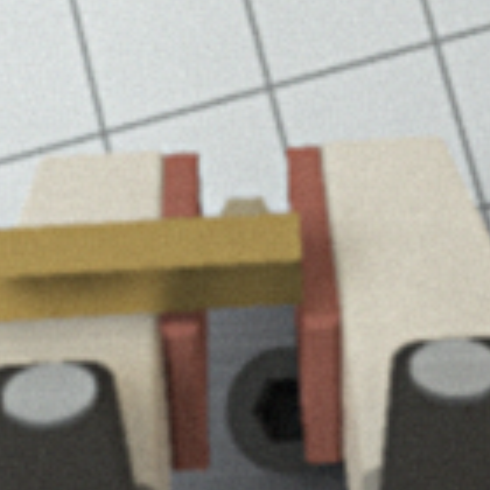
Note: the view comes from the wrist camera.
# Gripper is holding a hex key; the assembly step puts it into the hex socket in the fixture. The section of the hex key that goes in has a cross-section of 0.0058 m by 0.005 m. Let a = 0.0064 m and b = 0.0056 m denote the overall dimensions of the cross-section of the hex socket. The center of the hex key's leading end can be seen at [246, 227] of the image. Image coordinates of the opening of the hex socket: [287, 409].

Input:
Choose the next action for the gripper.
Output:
Tilt the hex key's tail end 7.0 degrees to the left and 8.7 degrees toward the top of the picture, pivoting on its tip. Shift the hex key 2 mm to the right and 15 mm toward the bottom of the picture. Then push it straight in.
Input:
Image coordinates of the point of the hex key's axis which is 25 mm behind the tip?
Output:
[246, 240]
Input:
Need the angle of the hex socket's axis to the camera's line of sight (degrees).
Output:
5.6 degrees
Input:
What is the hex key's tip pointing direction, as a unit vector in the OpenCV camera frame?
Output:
[-0.05, 0.08, 1.00]
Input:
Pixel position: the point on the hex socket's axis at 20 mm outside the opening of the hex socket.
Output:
[261, 405]
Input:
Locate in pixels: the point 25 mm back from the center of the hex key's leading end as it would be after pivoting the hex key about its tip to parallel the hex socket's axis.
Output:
[203, 185]
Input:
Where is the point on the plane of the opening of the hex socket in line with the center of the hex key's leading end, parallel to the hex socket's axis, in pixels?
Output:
[261, 242]
